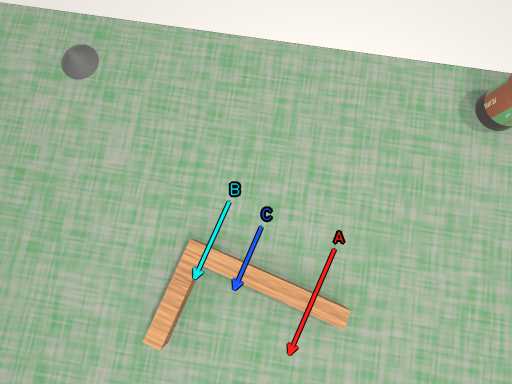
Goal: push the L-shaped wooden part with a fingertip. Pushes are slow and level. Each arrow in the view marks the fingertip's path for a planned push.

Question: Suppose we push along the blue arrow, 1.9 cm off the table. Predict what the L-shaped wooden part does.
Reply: It slides along with almost no turn.
